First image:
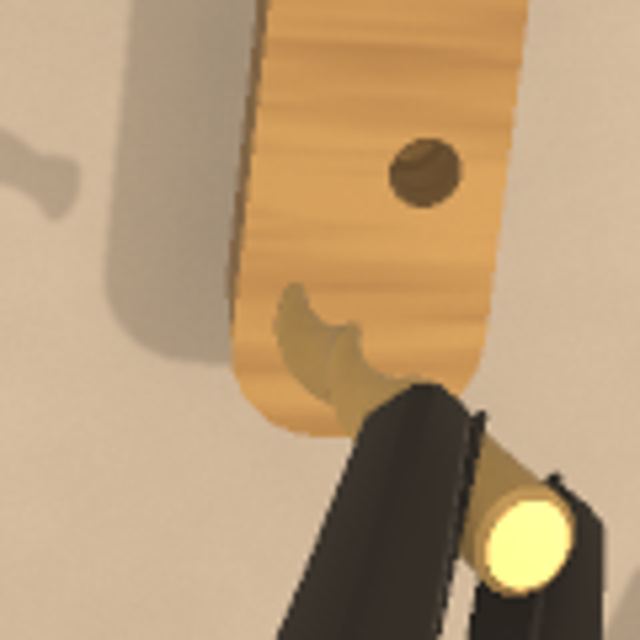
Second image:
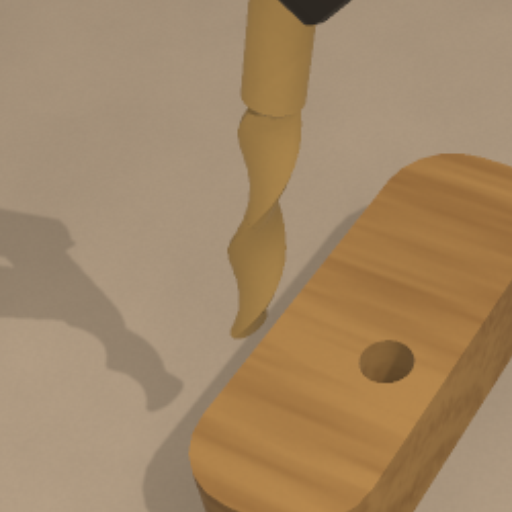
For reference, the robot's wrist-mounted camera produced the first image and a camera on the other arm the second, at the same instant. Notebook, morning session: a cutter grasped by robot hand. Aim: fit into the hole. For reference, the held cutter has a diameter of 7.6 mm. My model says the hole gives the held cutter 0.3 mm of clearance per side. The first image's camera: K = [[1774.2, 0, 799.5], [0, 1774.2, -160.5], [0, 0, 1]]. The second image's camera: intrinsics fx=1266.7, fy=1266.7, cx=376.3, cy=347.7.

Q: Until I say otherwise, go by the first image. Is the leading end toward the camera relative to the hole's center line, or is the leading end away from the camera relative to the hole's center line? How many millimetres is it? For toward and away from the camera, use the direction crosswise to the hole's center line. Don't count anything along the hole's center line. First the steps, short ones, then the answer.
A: The first image: leading end at (292, 318), hole at (425, 173)
The second image: leading end at (249, 322), hole at (386, 361)
Let g be the gap along the axis, d the offset away from the first image's camera, and s the offset to the right in the first image
s ≈ -17.0 mm
In the first image it looks 8.4 mm out along the axis: 0.36 g + 0.93 d + 0.11 s = 8.4
In the second image it looks 7.5 mm out along the axis: 0.64 g - 0.74 d - 0.2 s = 7.5
Solving: g = 13.2 mm, d = 5.9 mm
So: 5.9 mm away

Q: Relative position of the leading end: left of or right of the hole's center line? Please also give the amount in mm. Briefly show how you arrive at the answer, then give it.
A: Leading end at (292, 318), hole at (425, 173)
Gap along the axis ≈ 13.3 mm
Pushed straight in, it lands at (285, 268)
Its miss has a component of 160.4 px left
Scale that way ≈ 9.41 px/mm
Offset = 160.4 / 9.41 = 17.0 mm
So: 17.0 mm left

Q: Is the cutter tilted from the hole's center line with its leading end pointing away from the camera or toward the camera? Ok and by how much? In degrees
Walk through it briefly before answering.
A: Leading end at (292, 318)
50 mm back along its center line: (451, 471)
If it were straight, that would be at (332, 586)
The difference has a component of 58.6 px toward the camera
At about 11.58 px/mm, that's 58.6 / 11.58 = 5.1 mm
Its rear end leans asin(5.1 / 50) = 6° that way, so its leading end points away from the camera
So: 6 degrees away

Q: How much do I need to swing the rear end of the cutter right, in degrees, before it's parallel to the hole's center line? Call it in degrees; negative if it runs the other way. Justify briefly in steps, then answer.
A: Leading end at (292, 318)
50 mm back along its center line: (451, 471)
If it were straight, that would be at (332, 586)
The difference has a component of 145.0 px right
At about 13.58 px/mm, that's 145.0 / 13.58 = 10.7 mm
Its rear end leans asin(10.7 / 50) = 12° that way, so its leading end points left
So: -12
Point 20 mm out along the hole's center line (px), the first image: (451, 239)
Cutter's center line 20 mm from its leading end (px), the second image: (261, 211)
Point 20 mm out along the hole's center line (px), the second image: (375, 266)
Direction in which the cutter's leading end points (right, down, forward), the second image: [-0.15, 0.69, 0.71]
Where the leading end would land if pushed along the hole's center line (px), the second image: (263, 383)

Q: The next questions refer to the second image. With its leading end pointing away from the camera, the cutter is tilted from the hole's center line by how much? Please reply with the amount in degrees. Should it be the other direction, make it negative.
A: -1

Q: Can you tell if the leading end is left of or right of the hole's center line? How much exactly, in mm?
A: 18.1 mm left

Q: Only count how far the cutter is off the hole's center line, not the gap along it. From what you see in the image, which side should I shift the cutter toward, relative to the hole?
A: The right
